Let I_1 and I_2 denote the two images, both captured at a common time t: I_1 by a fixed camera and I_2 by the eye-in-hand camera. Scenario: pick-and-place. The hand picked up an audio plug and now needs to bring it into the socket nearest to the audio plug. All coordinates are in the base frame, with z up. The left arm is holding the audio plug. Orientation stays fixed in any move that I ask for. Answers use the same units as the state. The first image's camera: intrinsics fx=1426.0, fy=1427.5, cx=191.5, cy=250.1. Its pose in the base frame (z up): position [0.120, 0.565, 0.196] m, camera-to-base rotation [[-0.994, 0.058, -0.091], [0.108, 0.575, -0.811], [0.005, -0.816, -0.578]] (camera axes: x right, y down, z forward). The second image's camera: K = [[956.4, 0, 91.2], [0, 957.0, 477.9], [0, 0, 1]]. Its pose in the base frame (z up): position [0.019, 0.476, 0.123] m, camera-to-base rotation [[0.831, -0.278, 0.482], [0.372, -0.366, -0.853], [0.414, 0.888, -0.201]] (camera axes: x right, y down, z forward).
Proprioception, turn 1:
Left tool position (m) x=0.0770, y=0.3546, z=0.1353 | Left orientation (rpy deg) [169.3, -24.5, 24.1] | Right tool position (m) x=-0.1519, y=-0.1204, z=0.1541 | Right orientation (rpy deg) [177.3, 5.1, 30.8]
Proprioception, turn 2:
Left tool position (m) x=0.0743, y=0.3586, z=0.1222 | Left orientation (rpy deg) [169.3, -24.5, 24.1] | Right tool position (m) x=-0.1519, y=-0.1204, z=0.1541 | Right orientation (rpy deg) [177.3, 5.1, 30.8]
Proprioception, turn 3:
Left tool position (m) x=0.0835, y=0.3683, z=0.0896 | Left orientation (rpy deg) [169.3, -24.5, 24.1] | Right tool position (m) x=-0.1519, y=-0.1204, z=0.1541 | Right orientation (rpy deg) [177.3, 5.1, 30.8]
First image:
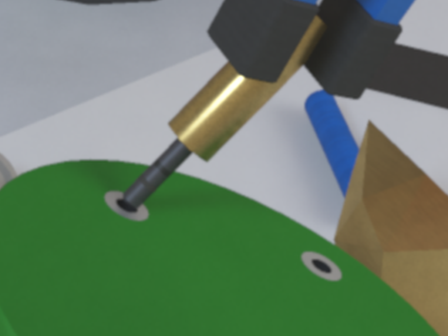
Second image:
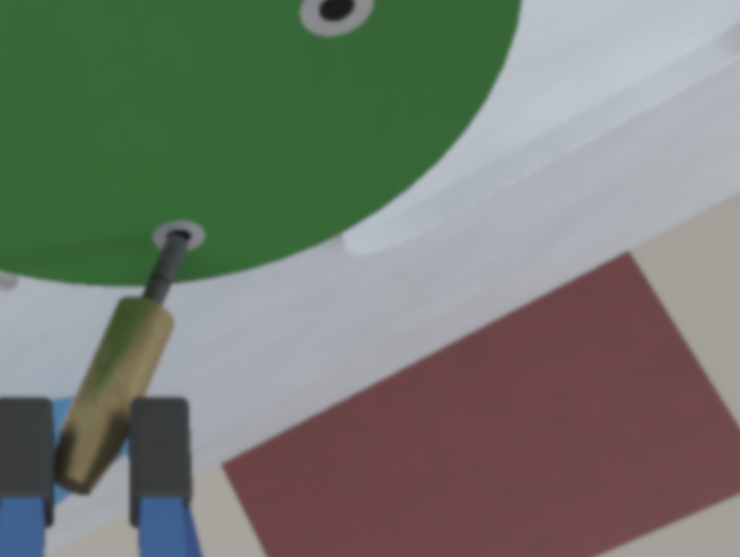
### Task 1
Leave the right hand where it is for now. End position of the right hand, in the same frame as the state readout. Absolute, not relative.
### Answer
x=-0.1519, y=-0.1204, z=0.1541
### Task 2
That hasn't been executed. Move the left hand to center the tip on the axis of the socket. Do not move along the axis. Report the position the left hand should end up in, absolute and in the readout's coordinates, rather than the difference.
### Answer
x=0.0835, y=0.3683, z=0.0896
